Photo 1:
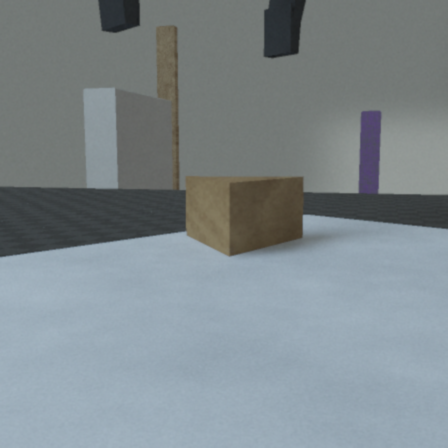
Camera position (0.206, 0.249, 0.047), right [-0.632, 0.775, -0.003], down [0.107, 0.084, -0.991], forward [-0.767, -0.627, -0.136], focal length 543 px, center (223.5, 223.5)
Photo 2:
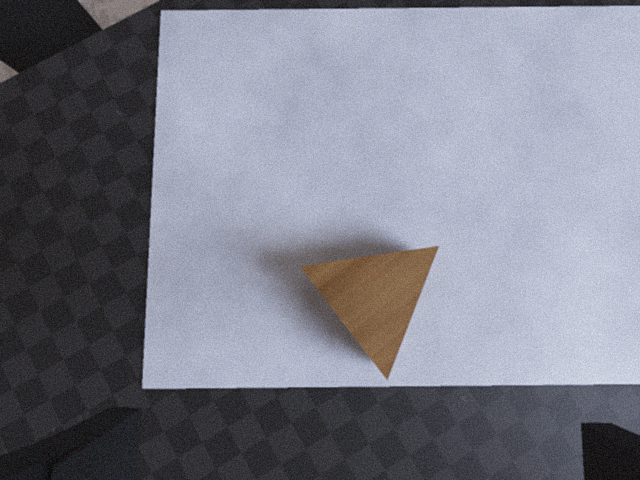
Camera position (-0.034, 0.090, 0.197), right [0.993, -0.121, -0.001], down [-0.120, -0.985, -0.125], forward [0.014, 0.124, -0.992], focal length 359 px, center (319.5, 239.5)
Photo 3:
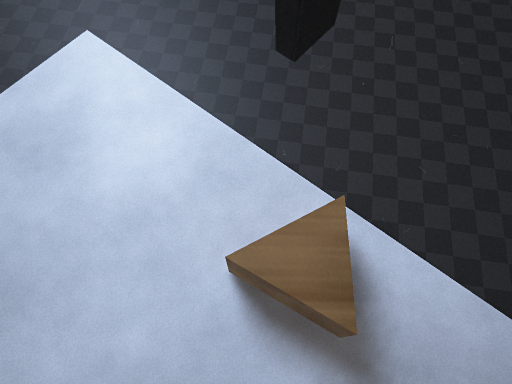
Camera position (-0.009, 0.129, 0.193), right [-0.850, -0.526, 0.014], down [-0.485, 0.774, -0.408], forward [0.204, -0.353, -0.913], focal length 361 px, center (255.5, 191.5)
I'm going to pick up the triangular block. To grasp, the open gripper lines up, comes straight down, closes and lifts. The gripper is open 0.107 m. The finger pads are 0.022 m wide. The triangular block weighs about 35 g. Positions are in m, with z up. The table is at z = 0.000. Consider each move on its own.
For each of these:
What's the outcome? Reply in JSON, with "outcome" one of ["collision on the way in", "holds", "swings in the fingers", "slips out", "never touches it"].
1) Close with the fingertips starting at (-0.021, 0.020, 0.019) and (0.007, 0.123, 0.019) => {"outcome": "holds"}
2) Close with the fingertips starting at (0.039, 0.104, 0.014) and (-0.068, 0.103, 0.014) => {"outcome": "holds"}
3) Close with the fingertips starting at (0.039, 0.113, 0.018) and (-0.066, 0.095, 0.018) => {"outcome": "holds"}
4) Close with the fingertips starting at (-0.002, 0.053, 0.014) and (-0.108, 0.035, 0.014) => {"outcome": "collision on the way in"}
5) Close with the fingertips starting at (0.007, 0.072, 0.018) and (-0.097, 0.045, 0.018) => {"outcome": "collision on the way in"}
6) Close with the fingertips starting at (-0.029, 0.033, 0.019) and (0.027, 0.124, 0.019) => {"outcome": "holds"}
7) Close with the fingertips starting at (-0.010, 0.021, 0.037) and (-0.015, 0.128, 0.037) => {"outcome": "never touches it"}
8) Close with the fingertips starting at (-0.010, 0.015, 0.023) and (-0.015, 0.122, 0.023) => {"outcome": "holds"}
